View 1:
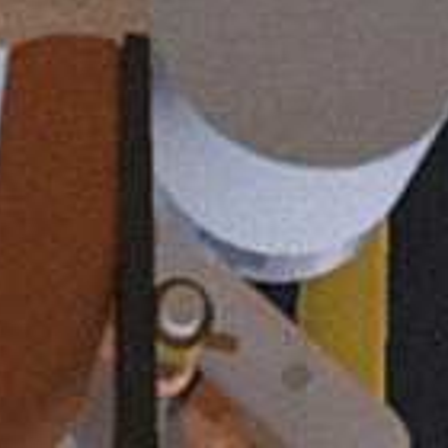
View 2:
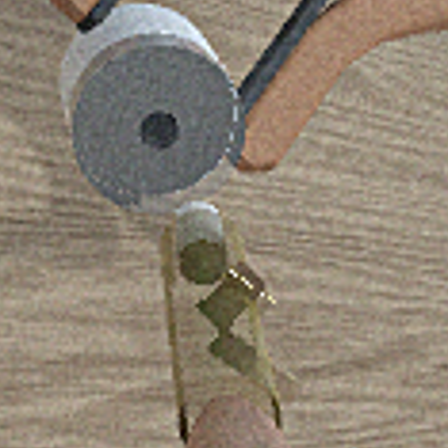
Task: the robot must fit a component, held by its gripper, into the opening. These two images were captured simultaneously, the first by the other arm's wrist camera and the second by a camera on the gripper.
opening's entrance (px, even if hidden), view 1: (267, 146)
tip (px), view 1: (183, 305)
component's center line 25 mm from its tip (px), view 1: (170, 337)
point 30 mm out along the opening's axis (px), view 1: (230, 258)
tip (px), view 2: (196, 222)
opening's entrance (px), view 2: (159, 130)
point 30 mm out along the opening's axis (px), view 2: (194, 214)
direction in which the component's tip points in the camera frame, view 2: [0.02, -0.38, 0.92]
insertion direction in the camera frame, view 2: [-0.04, -0.32, 0.95]
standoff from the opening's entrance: 42.7 mm
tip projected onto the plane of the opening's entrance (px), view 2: (145, 101)
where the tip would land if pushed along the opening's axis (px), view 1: (220, 162)
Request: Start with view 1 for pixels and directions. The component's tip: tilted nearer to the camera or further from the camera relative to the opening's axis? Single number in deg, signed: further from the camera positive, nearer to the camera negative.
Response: -5
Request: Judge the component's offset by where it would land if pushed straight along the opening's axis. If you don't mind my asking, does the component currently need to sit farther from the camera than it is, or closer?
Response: farther
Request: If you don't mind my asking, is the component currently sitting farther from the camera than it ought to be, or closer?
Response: closer
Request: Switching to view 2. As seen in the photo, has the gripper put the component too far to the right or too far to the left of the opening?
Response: It has put it too far to the left.
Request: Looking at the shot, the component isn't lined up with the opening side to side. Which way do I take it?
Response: Right
